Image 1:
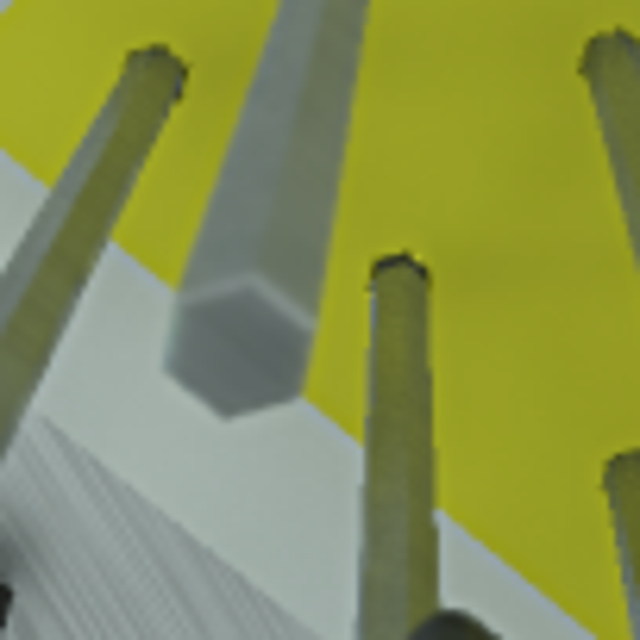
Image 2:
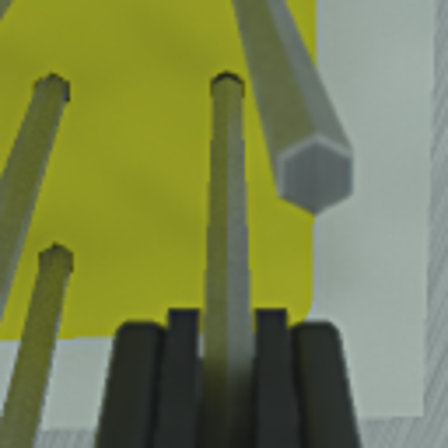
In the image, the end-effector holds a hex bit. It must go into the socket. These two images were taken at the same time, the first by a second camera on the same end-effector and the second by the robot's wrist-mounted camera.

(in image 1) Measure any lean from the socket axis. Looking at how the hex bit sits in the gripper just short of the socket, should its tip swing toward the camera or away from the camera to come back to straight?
Its tip should swing 3° toward the camera.
